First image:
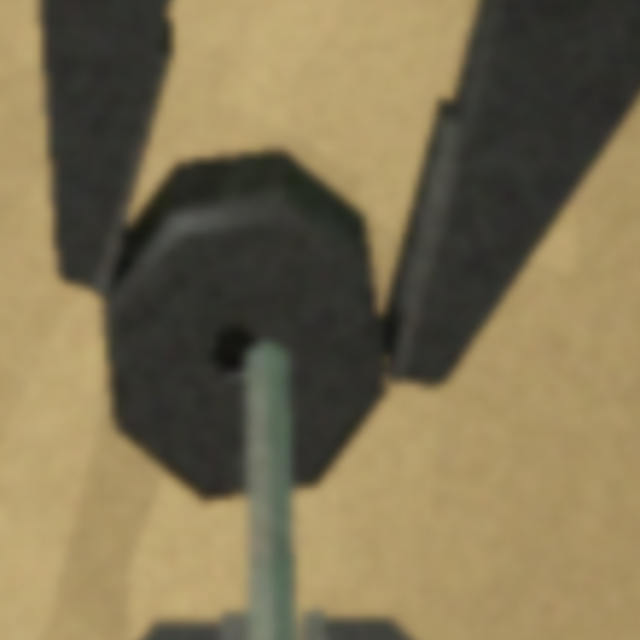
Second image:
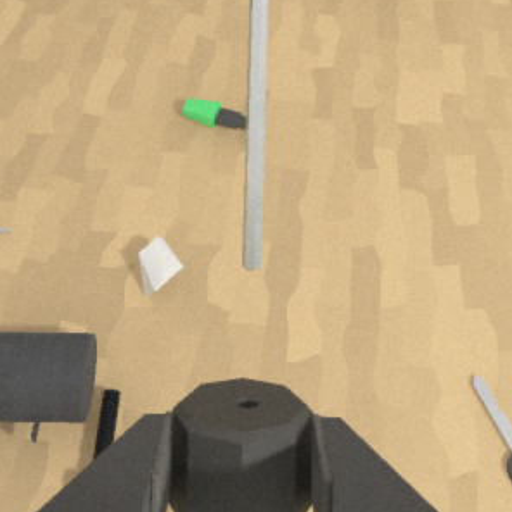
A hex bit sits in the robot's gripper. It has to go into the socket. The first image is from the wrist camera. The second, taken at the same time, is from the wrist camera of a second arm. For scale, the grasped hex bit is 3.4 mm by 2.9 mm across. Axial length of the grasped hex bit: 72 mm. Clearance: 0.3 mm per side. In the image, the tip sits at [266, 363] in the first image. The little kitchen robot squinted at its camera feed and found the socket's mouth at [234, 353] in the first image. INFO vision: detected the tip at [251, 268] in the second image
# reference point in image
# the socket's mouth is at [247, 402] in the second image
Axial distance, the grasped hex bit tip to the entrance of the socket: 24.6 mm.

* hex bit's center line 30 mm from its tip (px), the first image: [270, 555]
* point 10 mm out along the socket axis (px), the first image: [234, 402]
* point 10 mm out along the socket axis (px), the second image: [249, 342]
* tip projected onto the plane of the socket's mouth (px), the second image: [247, 425]
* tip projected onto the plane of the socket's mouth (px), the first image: [264, 247]

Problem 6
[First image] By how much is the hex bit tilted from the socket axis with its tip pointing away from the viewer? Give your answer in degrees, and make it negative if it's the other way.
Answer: 0

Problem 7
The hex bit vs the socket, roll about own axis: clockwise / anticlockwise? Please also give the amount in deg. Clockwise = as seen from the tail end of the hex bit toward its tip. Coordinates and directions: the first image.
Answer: Unclear from this view: probably between 7° clockwise and 26° anticlockwise. I'd look again from closer, or from another side.

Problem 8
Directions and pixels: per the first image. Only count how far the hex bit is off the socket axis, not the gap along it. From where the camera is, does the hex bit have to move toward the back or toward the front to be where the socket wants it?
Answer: back

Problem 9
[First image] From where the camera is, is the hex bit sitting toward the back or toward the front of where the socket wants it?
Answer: front

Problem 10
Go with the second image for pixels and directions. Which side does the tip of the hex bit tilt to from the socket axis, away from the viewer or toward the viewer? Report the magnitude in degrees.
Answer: 0°

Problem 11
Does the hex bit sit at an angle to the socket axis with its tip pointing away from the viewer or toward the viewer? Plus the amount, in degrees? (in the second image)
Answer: 0°
